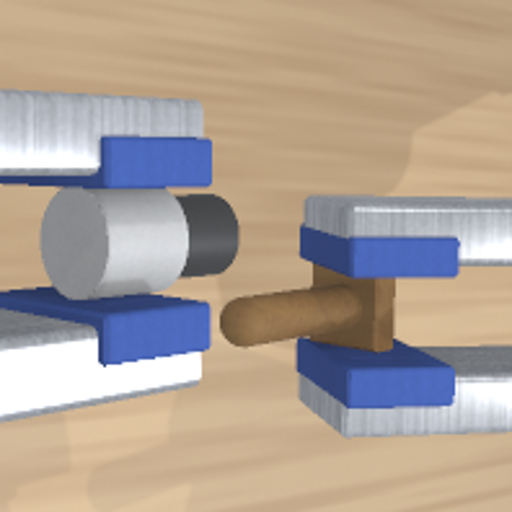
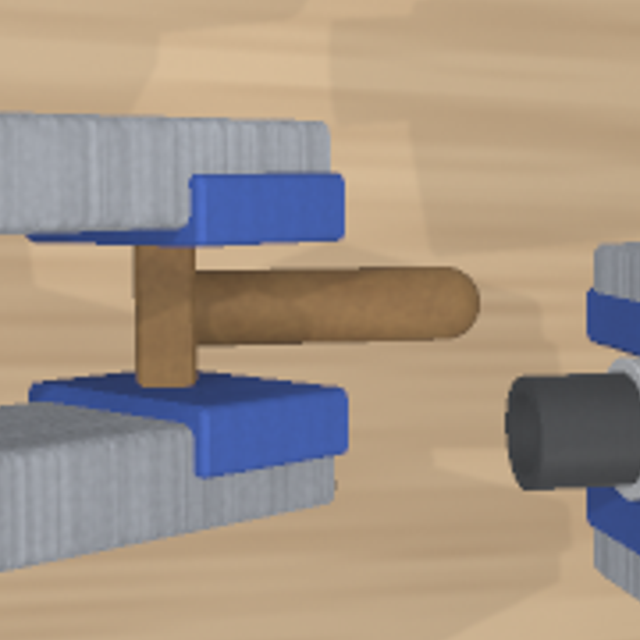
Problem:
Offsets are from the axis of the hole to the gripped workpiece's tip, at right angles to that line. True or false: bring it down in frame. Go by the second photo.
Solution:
True

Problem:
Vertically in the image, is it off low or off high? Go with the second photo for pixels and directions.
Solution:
High

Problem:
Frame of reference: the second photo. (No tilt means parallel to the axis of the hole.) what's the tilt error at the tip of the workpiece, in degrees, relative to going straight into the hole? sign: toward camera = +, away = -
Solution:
+3.7°

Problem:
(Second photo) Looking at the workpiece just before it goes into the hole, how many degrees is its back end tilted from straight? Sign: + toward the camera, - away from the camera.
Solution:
-3.7°
